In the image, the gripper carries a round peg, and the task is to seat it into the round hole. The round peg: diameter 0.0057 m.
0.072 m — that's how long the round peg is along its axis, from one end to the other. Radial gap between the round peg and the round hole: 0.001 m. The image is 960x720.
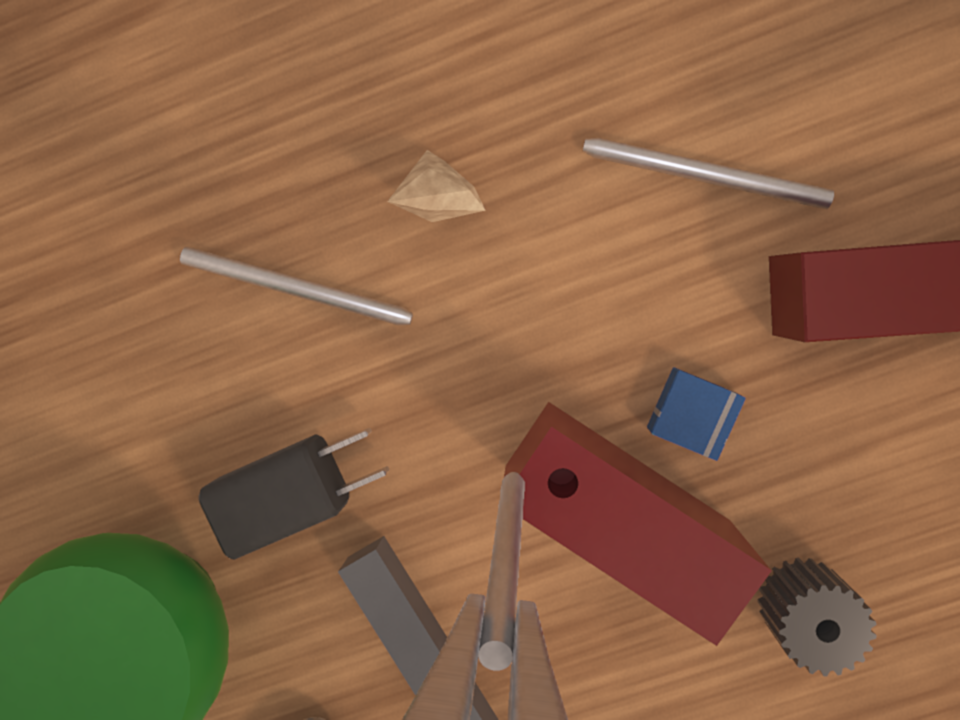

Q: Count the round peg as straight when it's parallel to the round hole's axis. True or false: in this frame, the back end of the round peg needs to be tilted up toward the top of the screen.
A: True
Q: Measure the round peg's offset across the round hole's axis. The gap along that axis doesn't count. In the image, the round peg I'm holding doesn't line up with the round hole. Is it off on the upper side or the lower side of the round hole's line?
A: upper
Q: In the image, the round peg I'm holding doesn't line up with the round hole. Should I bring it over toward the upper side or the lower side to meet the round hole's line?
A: lower
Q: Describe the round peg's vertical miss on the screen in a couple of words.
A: Too far up
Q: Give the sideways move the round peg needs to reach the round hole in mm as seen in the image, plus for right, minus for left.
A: +12.4 mm
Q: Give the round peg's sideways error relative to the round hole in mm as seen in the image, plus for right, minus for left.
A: -12.4 mm
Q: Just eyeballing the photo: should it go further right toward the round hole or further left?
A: It should go further right.
